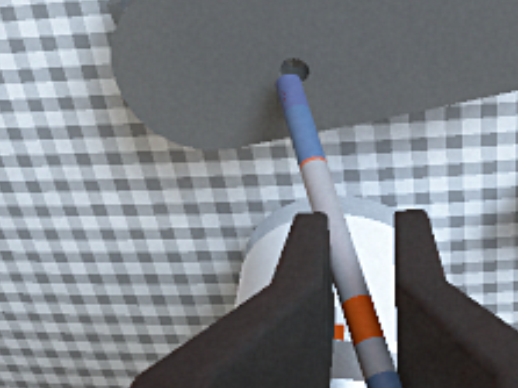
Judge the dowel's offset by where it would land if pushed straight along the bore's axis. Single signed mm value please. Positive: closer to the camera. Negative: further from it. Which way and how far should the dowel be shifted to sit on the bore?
1.3
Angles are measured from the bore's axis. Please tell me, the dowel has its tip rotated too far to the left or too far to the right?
Too far to the left.
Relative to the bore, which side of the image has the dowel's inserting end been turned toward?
Left
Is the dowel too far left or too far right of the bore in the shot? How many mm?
Left, 0.8 mm
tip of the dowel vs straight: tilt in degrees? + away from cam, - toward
-11°
